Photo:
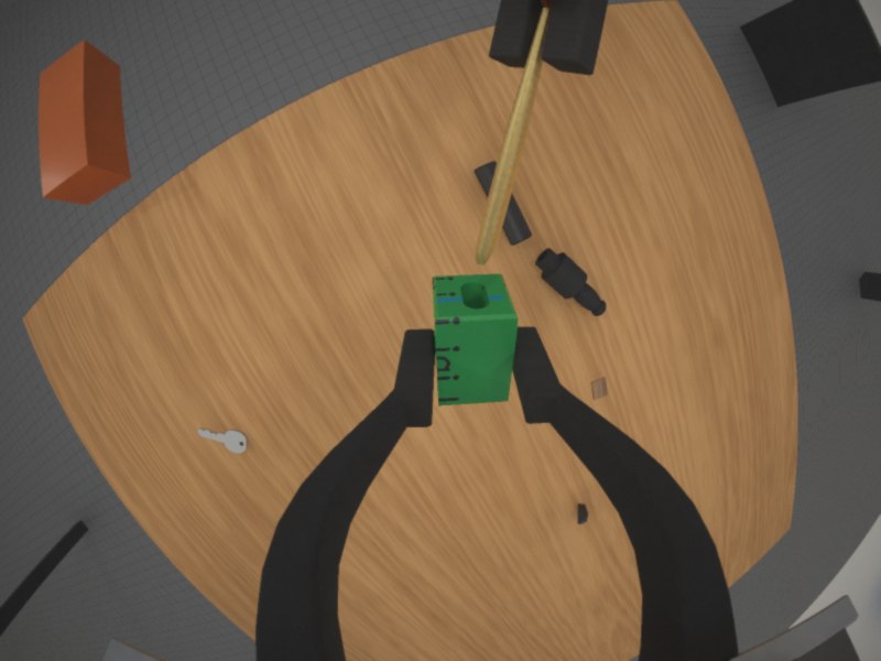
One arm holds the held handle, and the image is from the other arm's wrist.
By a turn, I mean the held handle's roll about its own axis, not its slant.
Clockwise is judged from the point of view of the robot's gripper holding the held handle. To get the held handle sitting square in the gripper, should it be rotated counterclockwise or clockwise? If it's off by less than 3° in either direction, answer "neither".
clockwise

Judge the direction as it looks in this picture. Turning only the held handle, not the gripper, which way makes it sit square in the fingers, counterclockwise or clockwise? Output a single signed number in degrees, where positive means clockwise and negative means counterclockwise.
26

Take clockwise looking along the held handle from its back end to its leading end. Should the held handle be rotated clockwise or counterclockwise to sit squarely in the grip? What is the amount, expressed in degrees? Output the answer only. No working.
clockwise, 26°

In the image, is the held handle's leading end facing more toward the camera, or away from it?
away

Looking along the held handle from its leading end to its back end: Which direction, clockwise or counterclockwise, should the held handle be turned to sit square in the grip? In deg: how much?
counterclockwise, 26°
